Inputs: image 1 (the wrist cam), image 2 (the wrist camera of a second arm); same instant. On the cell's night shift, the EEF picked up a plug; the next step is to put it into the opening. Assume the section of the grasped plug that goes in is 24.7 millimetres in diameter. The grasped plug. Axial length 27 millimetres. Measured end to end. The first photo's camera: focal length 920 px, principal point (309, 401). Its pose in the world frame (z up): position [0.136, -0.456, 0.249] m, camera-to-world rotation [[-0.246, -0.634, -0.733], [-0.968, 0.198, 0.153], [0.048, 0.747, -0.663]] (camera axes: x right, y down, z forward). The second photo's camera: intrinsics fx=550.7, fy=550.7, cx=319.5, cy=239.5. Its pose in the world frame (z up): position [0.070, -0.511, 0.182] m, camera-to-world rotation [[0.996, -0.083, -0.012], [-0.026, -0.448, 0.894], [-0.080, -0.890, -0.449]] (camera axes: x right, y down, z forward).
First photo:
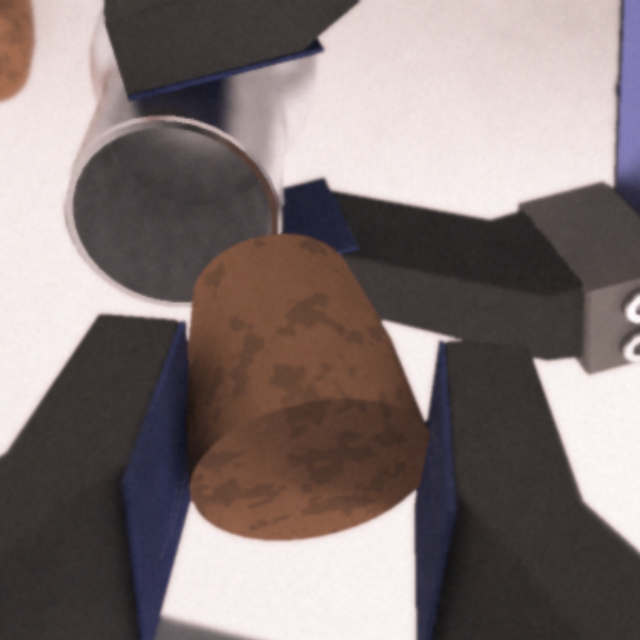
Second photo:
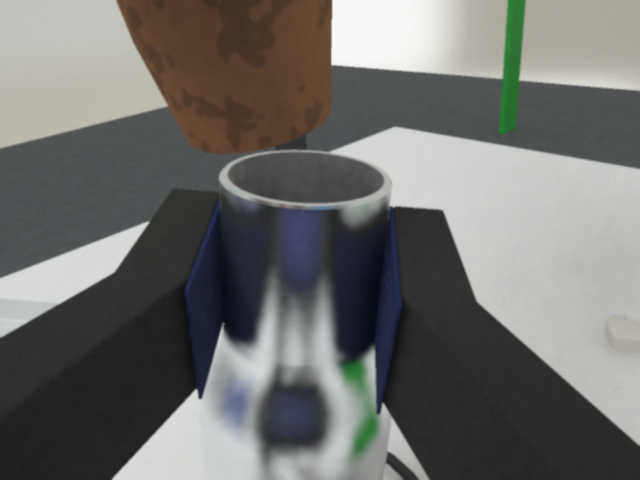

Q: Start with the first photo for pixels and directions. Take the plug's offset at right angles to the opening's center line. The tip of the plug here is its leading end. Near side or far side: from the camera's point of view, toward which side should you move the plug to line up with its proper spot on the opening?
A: Near side
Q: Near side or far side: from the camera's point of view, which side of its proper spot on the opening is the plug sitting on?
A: Far side
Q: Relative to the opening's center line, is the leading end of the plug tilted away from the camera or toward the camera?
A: toward
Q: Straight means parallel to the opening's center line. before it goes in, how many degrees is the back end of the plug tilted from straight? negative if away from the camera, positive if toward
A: -9°
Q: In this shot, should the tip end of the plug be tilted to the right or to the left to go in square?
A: It should be tilted to the right.
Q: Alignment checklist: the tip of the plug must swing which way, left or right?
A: right
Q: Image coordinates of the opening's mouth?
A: (172, 221)
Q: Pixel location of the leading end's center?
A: (272, 295)
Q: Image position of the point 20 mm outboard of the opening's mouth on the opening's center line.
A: (153, 312)
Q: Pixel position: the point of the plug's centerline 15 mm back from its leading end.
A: (294, 389)
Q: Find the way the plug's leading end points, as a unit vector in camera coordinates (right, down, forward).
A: [-0.19, -0.78, 0.60]
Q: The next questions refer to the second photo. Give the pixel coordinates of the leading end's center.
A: (258, 120)
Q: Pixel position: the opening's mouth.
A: (306, 174)
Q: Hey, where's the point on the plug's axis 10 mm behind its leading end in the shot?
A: (240, 46)
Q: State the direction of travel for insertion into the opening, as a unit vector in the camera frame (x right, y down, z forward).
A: [-0.05, 0.90, 0.43]
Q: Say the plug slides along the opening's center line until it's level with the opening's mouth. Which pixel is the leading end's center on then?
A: (258, 199)
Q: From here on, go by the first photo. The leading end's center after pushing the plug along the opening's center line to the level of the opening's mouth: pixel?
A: (275, 246)
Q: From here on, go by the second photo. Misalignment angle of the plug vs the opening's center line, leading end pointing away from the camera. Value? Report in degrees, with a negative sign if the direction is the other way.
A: +8
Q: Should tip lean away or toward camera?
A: toward
